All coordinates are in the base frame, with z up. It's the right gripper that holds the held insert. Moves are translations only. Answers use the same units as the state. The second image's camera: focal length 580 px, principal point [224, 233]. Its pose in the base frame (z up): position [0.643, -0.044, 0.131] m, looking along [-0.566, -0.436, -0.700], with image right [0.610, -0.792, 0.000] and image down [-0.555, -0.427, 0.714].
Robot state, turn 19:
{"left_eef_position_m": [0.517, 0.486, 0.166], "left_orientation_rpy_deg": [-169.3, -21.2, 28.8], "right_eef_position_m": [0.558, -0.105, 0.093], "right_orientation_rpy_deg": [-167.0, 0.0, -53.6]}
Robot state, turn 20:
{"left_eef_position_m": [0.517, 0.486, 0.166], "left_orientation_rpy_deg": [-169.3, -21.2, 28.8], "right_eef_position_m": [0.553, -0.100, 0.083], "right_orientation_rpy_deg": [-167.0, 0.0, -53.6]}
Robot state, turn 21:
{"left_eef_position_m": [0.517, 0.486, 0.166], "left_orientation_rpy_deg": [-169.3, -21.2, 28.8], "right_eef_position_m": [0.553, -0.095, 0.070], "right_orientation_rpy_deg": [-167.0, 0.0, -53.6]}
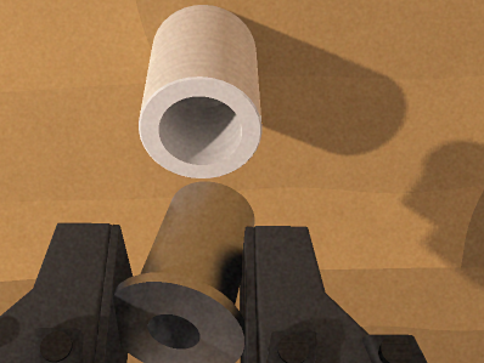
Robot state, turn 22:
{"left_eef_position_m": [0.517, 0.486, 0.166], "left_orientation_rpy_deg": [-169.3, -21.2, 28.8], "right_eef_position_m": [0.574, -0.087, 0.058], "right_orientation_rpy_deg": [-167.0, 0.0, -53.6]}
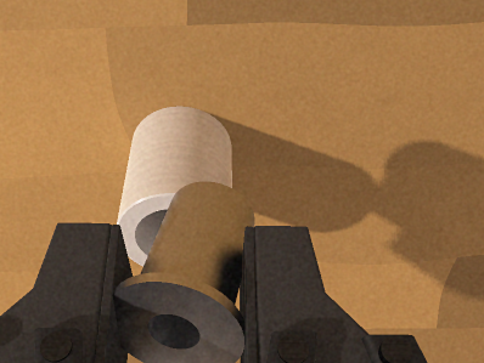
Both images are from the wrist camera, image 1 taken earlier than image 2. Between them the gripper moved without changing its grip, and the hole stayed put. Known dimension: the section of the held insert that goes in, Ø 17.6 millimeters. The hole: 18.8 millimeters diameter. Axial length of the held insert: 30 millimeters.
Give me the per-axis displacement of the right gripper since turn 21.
[0.021, 0.008, -0.012]
